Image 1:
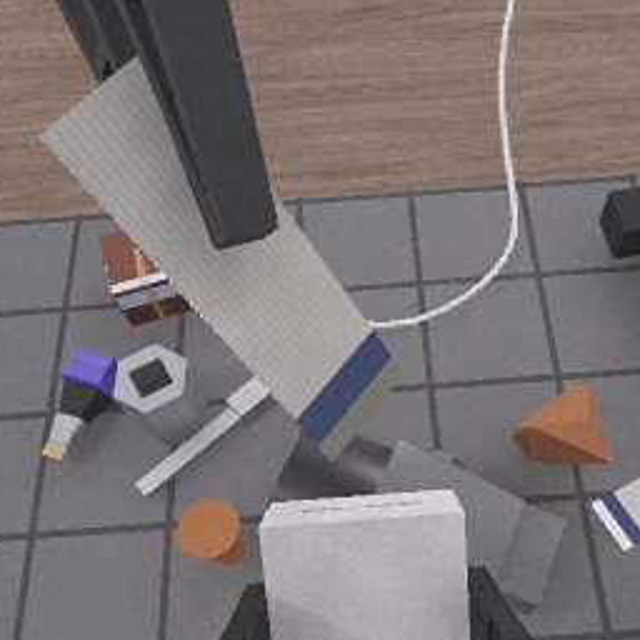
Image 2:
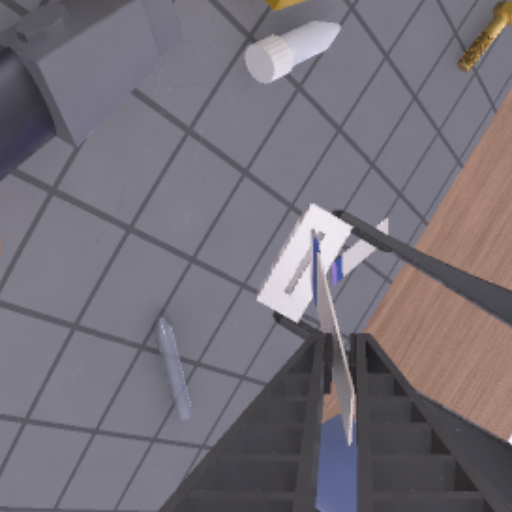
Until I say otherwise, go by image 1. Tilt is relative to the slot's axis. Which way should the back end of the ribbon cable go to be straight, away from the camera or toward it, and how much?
Away from the camera, 27 degrees.

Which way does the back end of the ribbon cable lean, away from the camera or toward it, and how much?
Toward the camera, 27 degrees.

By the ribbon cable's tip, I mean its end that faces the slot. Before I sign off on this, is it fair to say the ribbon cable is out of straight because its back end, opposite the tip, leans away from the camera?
No

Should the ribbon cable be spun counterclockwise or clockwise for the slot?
Clockwise

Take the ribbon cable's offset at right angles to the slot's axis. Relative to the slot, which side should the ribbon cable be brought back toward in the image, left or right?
Left

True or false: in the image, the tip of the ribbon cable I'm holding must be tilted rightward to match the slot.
False

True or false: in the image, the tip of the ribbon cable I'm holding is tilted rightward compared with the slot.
True
